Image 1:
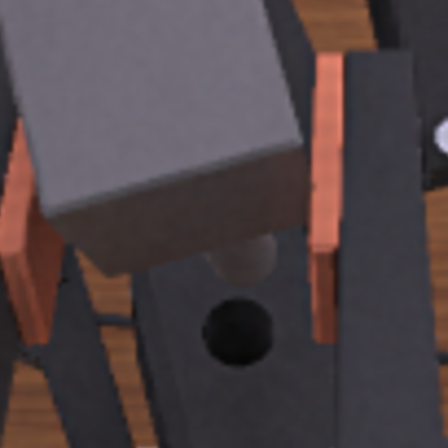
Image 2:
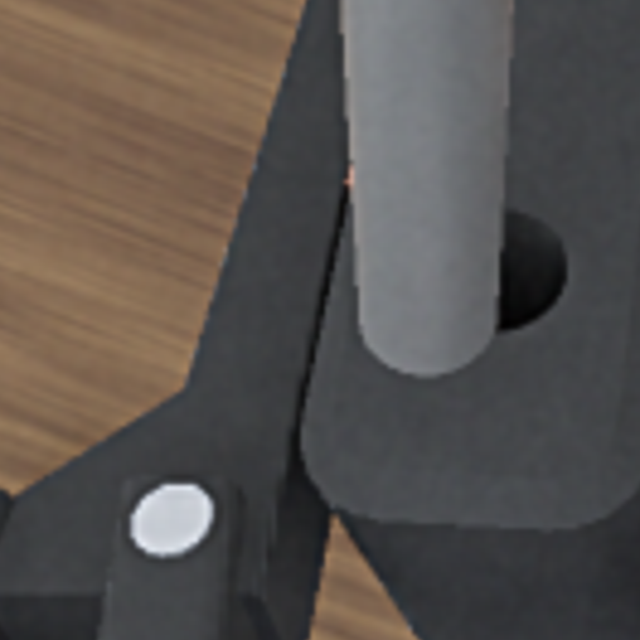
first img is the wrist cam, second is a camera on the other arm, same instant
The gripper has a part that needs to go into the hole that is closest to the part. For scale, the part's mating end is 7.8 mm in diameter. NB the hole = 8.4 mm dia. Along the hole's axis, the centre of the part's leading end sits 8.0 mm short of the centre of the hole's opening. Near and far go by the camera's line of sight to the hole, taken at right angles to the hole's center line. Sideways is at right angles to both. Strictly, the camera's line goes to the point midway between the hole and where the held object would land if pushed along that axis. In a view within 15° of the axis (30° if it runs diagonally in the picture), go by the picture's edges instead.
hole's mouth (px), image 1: (238, 332)
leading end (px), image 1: (243, 253)
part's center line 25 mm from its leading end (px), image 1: (220, 209)
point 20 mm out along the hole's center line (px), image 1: (243, 278)
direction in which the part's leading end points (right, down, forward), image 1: [0.00, 0.27, 0.96]
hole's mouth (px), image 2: (501, 270)
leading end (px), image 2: (428, 315)
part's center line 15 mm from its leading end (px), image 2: (428, 167)
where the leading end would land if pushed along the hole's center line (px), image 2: (451, 369)
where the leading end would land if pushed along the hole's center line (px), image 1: (241, 275)
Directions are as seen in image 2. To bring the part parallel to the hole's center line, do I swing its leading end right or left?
right
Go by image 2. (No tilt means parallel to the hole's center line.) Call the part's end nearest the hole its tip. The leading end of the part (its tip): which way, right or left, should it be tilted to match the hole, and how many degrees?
Right, 11°
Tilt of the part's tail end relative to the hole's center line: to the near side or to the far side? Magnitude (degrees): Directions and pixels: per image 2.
2 deg to the far side
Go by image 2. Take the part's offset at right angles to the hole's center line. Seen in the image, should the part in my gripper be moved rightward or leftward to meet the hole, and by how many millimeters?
Rightward, 4.9 mm
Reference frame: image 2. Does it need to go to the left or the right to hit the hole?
right
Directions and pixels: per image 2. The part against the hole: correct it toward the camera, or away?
away
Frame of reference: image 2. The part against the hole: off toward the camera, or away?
toward the camera
